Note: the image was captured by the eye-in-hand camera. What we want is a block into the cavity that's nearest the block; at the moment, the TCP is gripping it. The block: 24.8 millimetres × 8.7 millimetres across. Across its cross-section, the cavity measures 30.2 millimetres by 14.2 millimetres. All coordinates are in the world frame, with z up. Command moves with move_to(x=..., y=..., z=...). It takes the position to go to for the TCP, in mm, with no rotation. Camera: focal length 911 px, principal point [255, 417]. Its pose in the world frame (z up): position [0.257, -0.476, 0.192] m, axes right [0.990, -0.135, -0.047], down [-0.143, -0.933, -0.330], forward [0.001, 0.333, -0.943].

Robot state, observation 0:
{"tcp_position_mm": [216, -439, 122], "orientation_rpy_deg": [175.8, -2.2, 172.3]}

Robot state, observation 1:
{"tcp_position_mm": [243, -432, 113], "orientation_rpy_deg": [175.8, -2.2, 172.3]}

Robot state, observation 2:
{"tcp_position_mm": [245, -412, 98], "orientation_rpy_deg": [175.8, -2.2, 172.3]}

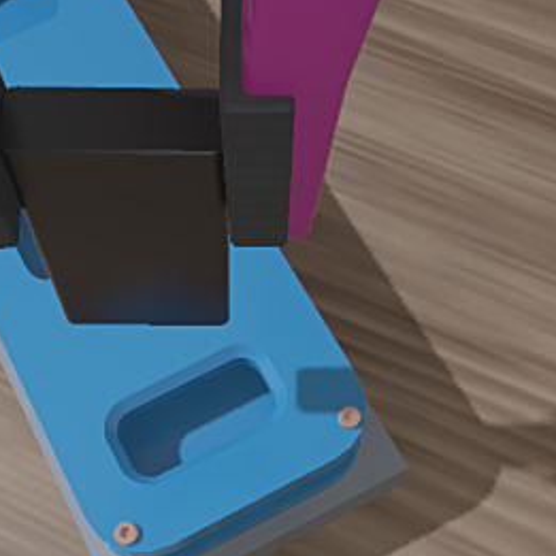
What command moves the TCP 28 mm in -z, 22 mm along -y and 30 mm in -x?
move_to(x=215, y=-434, z=70)

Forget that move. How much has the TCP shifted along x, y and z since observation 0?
[29, 27, -24]

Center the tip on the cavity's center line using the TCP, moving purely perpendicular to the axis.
move_to(x=248, y=-418, z=98)
